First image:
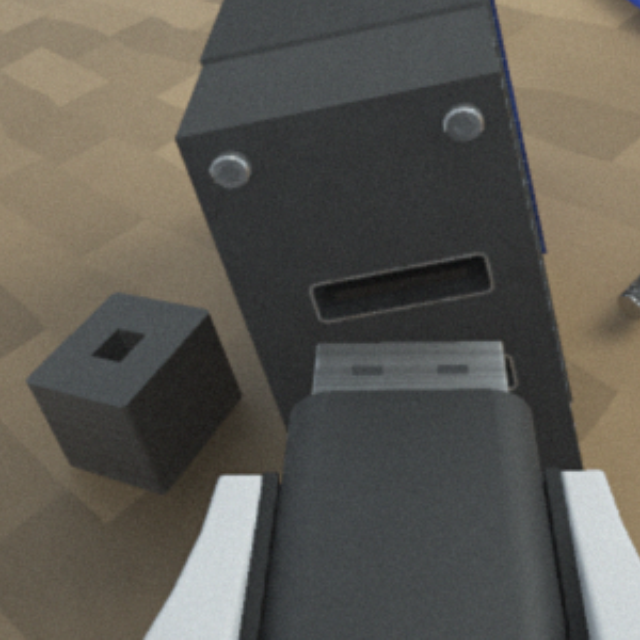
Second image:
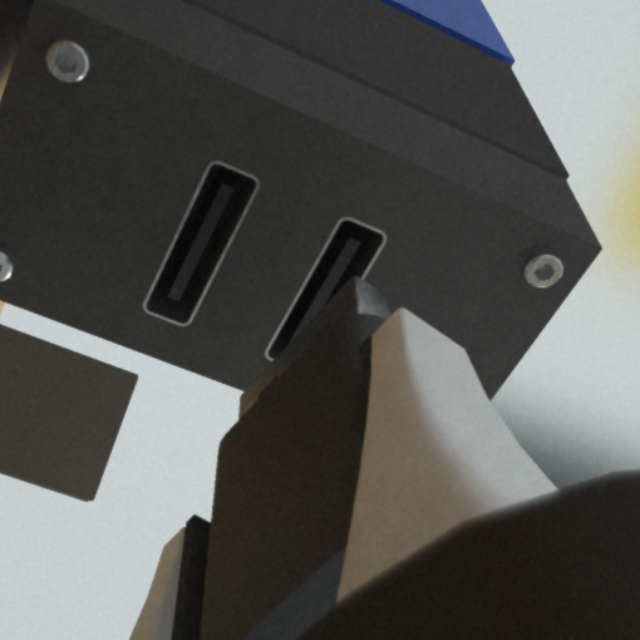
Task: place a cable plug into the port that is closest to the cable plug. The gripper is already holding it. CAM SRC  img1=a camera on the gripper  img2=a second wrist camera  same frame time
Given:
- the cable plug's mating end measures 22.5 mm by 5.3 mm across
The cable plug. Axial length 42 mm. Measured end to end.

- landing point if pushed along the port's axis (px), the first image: (409, 297)
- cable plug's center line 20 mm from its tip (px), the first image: (411, 491)
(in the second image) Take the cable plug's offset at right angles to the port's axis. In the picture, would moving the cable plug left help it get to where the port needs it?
No
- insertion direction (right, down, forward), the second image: [0.00, -0.54, 0.84]
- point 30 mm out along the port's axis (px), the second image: (330, 451)
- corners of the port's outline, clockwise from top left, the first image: (310, 286), (483, 253), (492, 289), (322, 321)
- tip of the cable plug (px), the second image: (311, 348)
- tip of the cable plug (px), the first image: (409, 357)
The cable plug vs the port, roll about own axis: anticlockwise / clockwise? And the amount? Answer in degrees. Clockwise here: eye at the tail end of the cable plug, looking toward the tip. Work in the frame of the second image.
12° clockwise
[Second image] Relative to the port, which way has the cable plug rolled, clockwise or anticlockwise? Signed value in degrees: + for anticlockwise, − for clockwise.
-12
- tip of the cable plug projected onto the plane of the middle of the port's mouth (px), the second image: (310, 297)
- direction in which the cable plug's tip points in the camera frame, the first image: [-0.01, -0.45, 0.89]
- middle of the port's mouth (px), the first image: (401, 288)
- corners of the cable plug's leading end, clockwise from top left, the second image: (354, 272), (389, 296), (272, 417), (238, 396)
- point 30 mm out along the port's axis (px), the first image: (402, 469)
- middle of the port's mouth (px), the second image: (323, 298)
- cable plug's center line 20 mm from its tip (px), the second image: (313, 460)
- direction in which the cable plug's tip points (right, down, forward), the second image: [0.00, -0.54, 0.84]
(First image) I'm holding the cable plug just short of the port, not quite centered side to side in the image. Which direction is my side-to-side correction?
Leftward.
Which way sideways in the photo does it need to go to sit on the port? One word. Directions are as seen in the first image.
left
